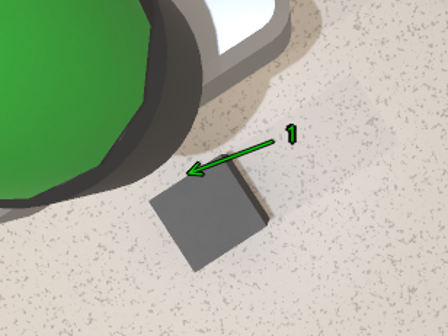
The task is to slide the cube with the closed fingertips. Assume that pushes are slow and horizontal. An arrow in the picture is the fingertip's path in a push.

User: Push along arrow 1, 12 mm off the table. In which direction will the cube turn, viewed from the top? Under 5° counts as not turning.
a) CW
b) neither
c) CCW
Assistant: c
